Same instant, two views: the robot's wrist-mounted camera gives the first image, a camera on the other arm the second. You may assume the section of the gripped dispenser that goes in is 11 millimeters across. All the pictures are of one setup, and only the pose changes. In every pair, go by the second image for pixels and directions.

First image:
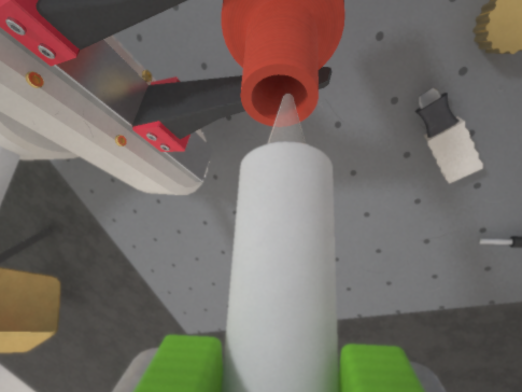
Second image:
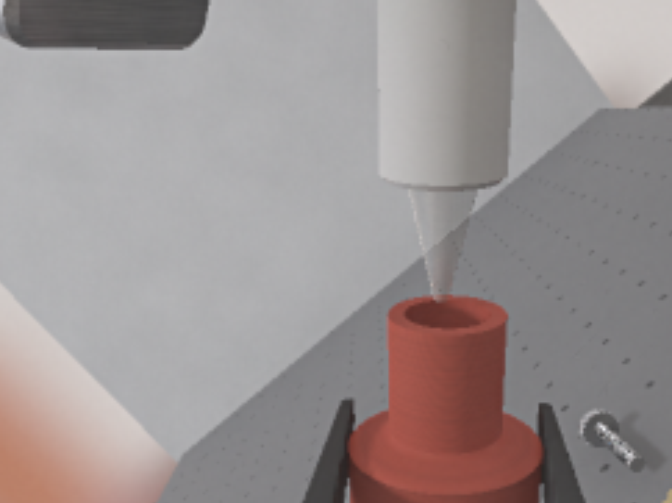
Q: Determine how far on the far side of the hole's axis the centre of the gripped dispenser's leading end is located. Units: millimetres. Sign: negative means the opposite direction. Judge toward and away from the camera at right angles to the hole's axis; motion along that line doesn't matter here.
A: 2.7

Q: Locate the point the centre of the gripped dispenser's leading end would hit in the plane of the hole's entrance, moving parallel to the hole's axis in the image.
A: (440, 307)

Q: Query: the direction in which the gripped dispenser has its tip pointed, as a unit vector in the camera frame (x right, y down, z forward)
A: [0.01, 0.92, 0.39]

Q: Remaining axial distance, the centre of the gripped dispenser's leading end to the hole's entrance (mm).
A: 1.4 mm

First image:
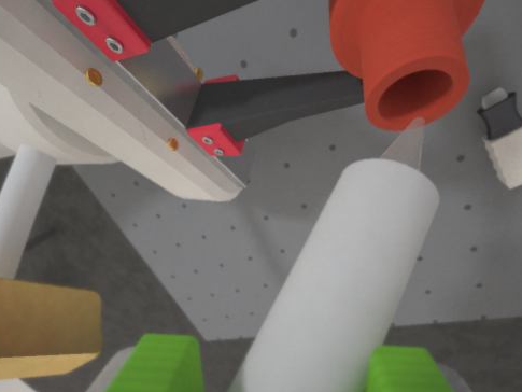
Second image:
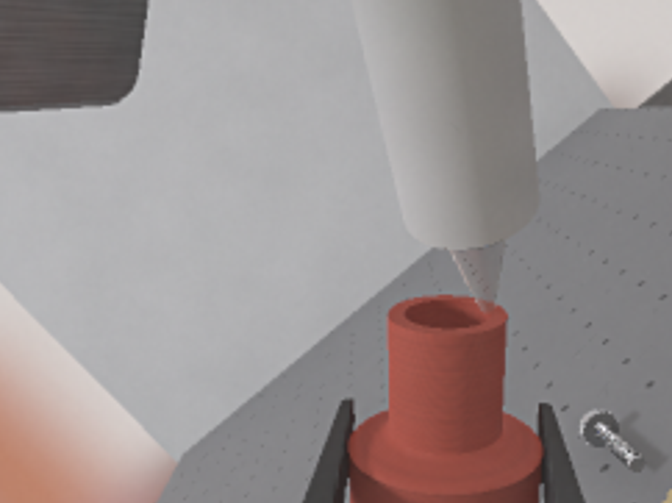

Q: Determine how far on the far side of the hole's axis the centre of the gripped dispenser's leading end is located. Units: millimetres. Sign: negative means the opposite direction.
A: 1.4

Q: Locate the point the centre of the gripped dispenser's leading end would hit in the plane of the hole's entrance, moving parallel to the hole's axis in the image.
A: (487, 311)

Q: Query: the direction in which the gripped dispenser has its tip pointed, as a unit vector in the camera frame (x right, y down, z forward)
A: [0.20, 0.68, 0.71]

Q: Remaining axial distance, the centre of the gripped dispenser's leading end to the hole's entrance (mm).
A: 0.6 mm
